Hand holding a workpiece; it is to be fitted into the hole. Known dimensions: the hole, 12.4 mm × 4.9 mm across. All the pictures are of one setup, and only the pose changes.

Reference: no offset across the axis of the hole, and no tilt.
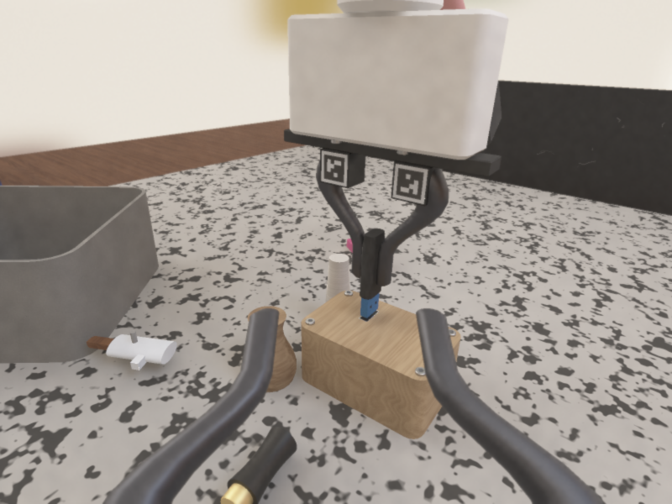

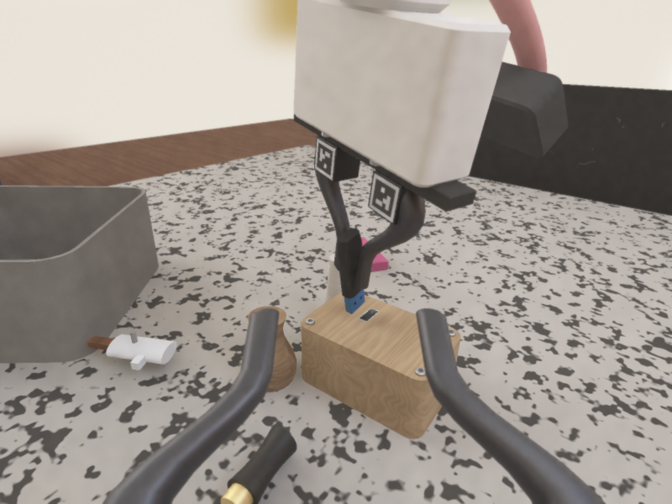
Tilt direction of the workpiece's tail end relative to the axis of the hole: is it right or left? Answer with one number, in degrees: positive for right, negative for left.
-6

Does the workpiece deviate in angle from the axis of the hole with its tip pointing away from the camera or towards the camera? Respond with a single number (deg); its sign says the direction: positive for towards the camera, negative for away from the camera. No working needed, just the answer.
-12

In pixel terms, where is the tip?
(355, 306)

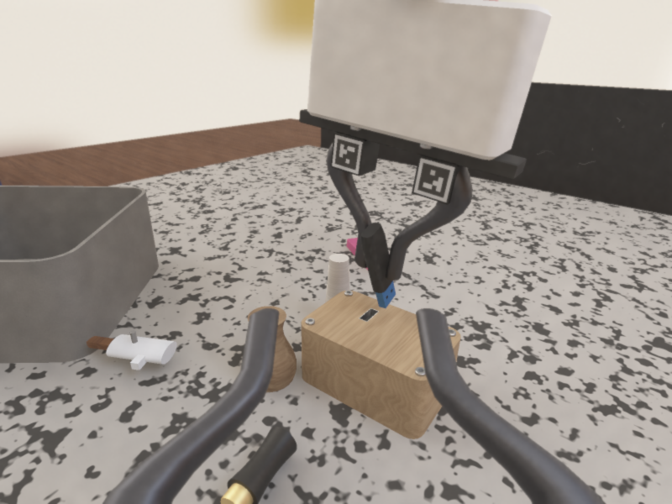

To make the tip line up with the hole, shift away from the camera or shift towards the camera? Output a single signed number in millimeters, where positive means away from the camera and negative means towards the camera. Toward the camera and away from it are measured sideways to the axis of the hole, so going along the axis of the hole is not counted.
-3

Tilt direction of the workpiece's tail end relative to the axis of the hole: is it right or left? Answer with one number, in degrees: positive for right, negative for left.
-14

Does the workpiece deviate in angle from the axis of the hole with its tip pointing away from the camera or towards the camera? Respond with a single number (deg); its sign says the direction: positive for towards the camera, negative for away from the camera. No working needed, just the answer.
-13

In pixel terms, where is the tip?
(387, 300)

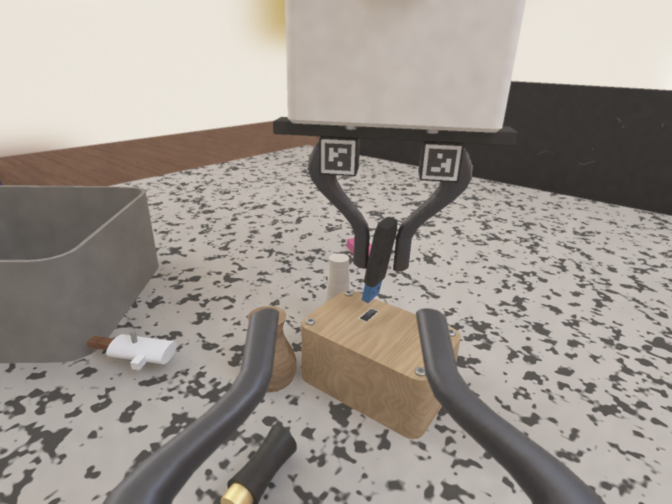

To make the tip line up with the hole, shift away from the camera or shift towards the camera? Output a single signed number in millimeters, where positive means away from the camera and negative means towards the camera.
-2

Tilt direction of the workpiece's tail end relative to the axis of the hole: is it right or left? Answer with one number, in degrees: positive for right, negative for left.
7

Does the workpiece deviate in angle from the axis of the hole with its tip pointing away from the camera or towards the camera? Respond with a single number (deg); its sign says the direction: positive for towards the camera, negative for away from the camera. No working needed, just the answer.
-9

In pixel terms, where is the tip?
(370, 296)

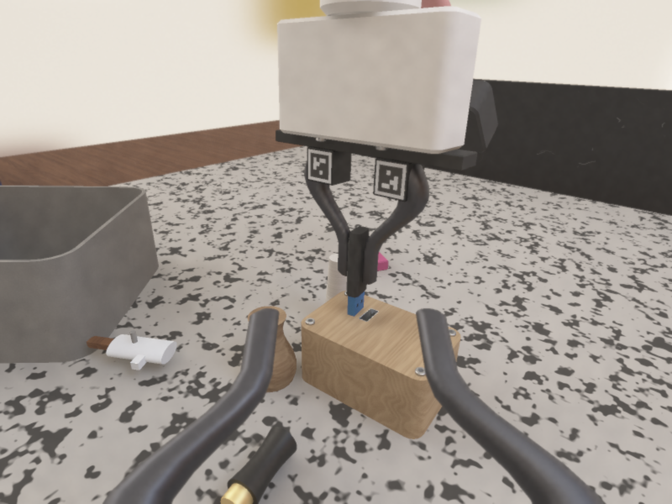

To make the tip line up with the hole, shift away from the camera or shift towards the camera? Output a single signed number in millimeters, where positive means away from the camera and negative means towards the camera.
-1

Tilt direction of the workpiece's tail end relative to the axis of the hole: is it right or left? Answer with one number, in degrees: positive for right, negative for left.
0

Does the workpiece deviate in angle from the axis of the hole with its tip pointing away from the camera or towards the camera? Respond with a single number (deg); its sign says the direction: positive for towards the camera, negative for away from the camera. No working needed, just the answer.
3

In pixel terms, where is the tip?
(355, 310)

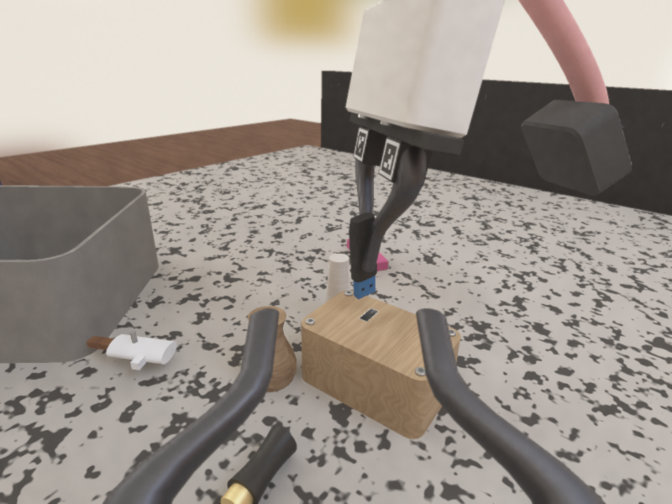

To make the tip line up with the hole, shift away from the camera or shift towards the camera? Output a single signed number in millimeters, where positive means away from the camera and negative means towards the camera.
-5

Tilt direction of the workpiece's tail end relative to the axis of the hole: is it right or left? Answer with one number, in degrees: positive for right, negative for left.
-4

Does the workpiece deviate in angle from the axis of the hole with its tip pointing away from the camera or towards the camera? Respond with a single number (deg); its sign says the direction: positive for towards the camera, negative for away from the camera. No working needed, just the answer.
-7

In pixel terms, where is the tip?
(364, 293)

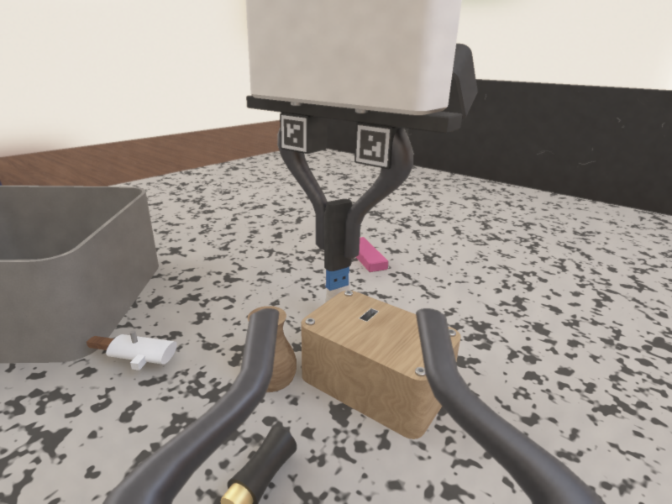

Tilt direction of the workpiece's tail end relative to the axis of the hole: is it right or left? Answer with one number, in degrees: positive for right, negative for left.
0

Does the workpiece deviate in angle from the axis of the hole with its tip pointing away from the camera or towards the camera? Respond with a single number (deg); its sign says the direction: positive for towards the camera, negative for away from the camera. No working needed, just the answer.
0

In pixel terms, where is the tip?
(337, 286)

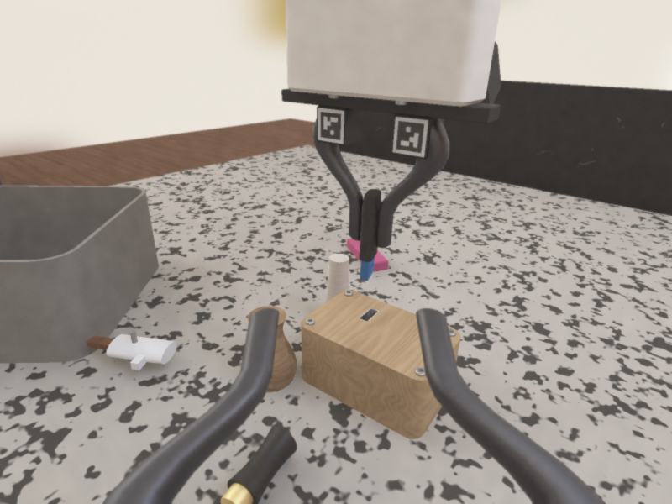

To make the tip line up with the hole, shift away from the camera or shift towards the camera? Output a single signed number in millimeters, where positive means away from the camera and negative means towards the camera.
-8

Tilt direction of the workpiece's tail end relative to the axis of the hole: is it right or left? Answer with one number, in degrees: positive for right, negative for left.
1

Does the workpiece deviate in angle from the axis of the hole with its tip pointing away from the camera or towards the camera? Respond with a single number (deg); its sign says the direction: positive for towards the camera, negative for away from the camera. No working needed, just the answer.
-1

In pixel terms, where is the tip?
(366, 275)
